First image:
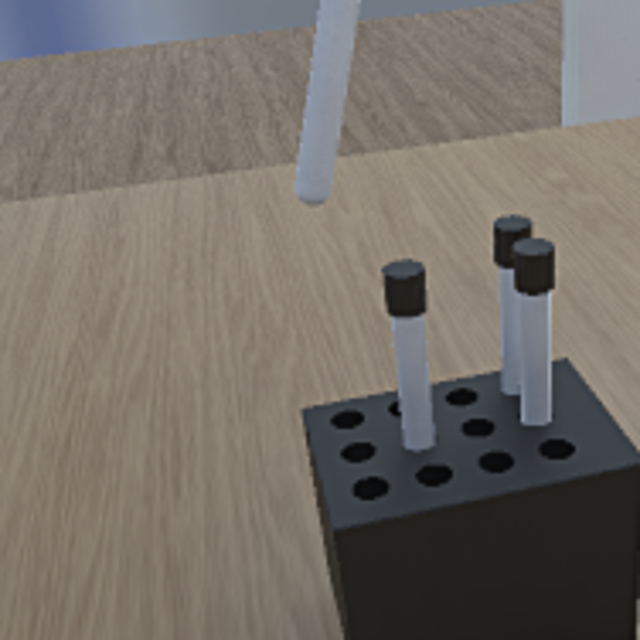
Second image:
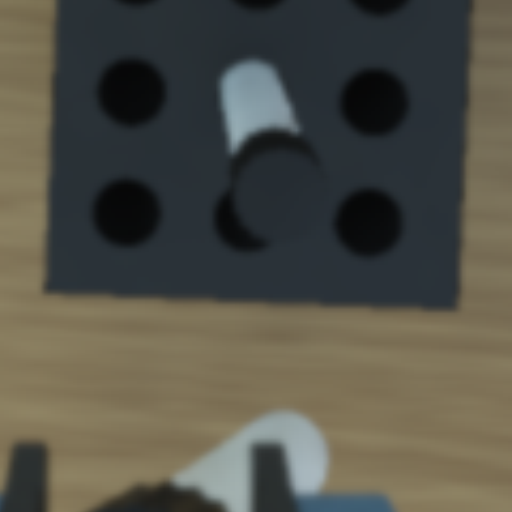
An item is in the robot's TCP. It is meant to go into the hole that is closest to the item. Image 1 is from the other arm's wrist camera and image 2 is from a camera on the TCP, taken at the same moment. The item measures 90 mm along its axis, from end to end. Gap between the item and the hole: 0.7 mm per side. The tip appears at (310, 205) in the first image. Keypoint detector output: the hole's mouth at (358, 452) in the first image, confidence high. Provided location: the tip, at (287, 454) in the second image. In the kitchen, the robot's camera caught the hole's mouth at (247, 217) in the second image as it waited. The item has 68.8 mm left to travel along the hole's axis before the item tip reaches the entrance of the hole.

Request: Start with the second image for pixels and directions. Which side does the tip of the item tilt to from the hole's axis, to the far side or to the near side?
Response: Far side
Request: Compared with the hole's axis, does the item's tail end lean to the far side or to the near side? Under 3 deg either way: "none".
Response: Near side
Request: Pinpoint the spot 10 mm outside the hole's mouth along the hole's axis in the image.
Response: (252, 239)
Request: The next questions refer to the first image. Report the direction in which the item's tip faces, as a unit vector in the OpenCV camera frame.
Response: [-0.19, 0.93, 0.32]
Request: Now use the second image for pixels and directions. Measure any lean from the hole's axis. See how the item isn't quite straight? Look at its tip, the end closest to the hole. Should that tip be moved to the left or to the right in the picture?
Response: Left
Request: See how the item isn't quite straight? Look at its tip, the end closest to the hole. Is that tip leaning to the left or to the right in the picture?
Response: Right
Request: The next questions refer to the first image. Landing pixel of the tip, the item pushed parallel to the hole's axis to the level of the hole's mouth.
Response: (346, 454)
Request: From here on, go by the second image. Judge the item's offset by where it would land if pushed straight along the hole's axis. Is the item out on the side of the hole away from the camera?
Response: Yes
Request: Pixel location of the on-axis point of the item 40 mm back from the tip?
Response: (243, 501)
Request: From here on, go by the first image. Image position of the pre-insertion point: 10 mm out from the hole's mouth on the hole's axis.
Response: (354, 420)
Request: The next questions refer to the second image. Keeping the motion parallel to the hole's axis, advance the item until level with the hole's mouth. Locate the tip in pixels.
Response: (246, 241)
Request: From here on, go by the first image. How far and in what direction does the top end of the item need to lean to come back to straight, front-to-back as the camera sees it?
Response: 12° toward the camera
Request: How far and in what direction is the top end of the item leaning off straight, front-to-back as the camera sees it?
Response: 12° away from the camera
